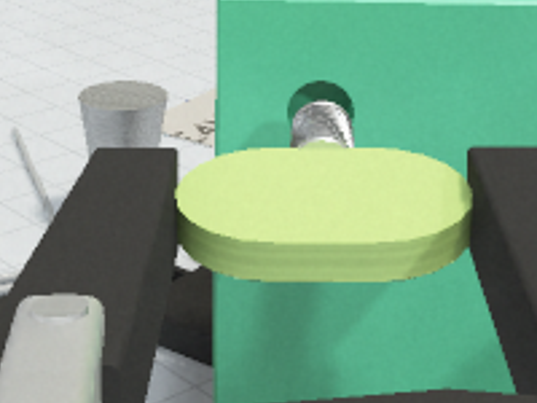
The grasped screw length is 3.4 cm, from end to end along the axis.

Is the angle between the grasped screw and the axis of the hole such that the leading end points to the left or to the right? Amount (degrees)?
Right, 0.7°
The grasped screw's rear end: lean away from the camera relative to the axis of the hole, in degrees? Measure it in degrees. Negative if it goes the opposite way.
3.5
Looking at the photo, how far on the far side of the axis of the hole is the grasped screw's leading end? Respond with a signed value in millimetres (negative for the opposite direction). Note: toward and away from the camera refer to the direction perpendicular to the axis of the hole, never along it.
-2.3
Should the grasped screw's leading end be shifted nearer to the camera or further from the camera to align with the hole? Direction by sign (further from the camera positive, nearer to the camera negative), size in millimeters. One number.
2.3
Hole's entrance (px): [320, 112]
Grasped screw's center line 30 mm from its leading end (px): [324, 244]
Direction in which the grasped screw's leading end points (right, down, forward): [0.02, -0.27, 0.96]
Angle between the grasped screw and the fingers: 7.7°
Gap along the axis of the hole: 11.9 mm
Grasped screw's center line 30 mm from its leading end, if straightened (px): [327, 228]
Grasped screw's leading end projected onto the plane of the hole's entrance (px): [320, 96]
